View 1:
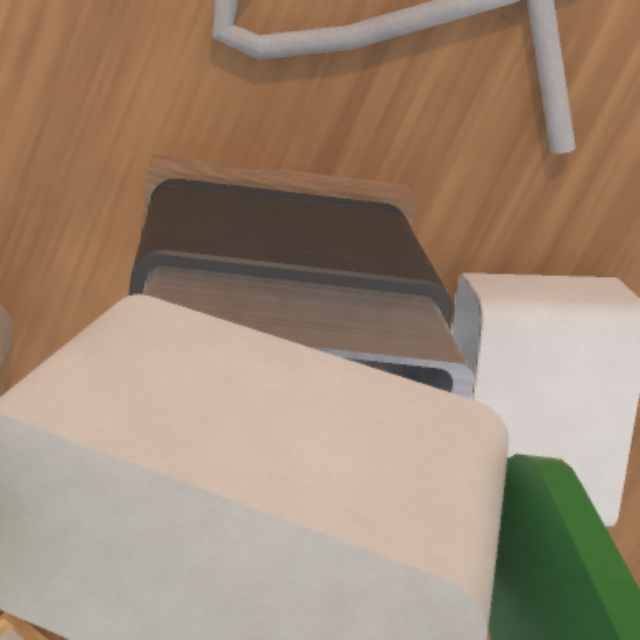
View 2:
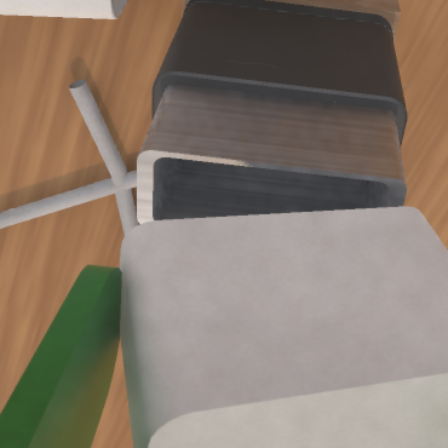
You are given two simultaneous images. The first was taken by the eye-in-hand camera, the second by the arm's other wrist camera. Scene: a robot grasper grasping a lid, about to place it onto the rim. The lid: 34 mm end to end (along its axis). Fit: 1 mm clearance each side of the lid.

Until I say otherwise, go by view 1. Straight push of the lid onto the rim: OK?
Not yet. Swing the lid's tail end 18.7° right and 4.1° away from the camera, pivoting on its leading end. Twist it 3.4° counterclockwise, as seen from its tail end. Move the lid 2 mm right and 4 mm away from the camera. Then push it straight on.
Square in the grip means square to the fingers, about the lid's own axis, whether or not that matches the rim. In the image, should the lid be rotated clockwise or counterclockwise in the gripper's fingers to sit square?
counterclockwise
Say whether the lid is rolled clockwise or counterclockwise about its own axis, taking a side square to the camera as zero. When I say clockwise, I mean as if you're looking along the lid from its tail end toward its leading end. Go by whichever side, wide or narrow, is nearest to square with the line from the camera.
counterclockwise
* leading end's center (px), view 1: [288, 423]
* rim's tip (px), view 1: [297, 404]
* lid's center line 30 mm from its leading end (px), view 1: [207, 563]
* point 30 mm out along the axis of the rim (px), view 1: [316, 539]
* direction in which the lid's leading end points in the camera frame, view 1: [0.32, -0.24, 0.92]
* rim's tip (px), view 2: [269, 204]
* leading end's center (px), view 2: [277, 264]
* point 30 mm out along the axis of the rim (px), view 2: [255, 333]
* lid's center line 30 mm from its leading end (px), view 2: [336, 414]
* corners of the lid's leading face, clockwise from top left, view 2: [122, 221], [429, 203], [398, 297], [115, 328]
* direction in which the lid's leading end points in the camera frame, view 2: [-0.30, -0.52, 0.80]
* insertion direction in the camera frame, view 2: [0.03, -0.52, 0.85]
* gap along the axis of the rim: 11 mm
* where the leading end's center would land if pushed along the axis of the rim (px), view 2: [280, 220]
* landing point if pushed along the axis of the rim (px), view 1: [283, 381]
